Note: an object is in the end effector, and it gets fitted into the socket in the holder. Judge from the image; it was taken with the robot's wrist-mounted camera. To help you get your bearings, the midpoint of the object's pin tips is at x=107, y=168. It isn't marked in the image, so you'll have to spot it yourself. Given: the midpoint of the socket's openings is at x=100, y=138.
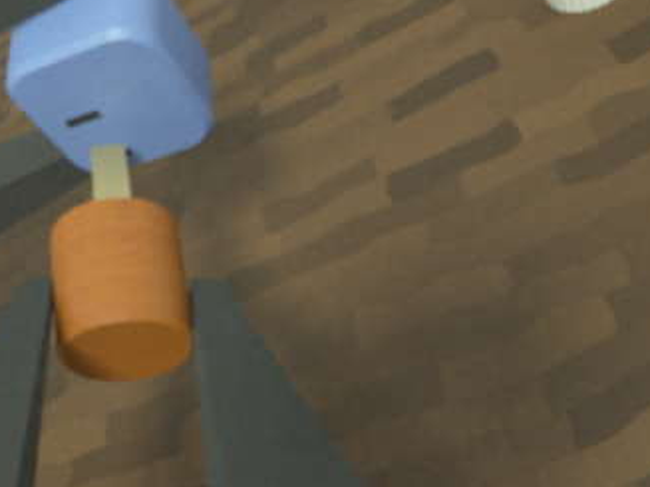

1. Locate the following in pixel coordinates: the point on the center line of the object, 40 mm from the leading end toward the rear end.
x=126, y=352
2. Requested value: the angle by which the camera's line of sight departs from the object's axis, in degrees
50 deg
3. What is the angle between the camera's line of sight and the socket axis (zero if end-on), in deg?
51 deg
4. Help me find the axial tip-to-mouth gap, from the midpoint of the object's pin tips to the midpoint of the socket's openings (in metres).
0.0049 m
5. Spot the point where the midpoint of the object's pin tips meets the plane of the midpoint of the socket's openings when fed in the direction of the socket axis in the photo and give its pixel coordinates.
x=108, y=148
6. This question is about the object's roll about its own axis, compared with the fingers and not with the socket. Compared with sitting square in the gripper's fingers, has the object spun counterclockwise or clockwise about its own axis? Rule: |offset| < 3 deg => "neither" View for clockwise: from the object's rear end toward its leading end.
neither
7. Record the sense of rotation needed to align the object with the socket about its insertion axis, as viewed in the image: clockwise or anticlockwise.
anticlockwise
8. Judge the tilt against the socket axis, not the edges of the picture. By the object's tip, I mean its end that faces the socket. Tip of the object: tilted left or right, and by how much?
Left by 6°
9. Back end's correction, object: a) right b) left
b
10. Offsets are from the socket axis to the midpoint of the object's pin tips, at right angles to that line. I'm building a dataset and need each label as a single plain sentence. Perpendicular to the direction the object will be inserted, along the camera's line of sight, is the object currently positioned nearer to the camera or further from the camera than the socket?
It is positioned further from the camera.
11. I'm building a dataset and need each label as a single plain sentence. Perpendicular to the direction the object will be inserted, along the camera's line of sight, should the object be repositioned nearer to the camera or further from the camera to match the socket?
It should be repositioned nearer to the camera.
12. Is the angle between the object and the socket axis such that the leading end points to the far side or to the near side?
far side
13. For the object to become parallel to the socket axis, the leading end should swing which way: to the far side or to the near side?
near side
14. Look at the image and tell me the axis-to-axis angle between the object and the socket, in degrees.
6 deg
